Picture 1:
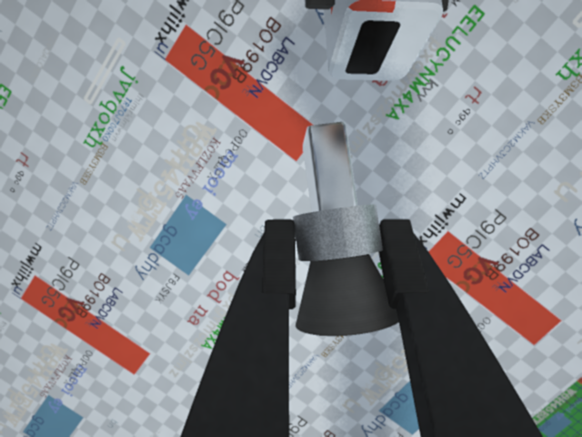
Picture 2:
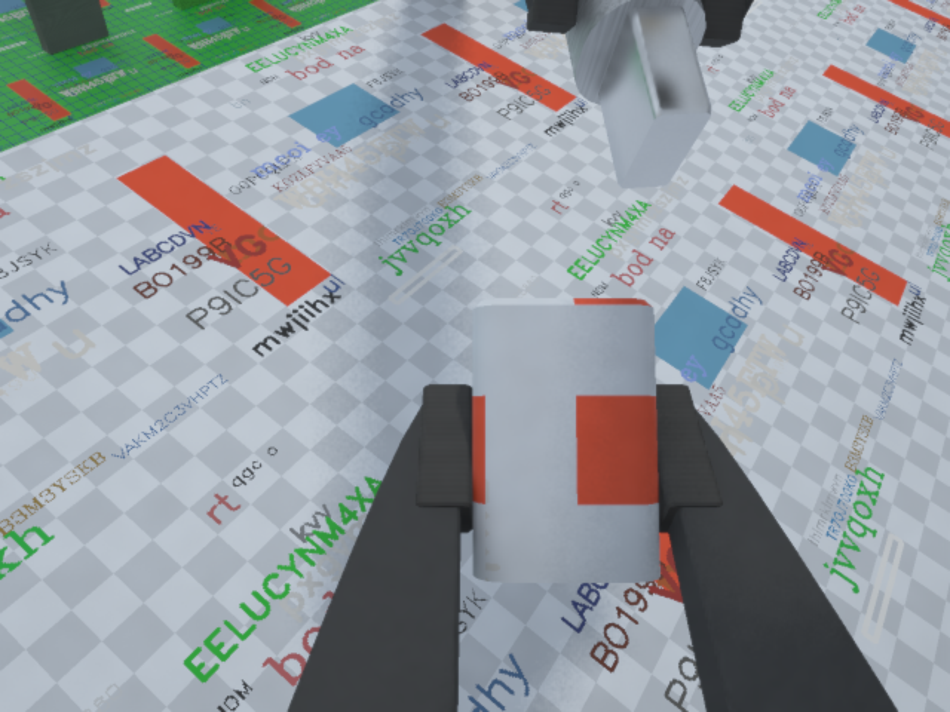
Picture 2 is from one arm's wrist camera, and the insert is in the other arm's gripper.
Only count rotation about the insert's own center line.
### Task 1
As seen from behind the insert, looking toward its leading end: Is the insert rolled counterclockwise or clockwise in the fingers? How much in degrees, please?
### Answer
clockwise, 1°
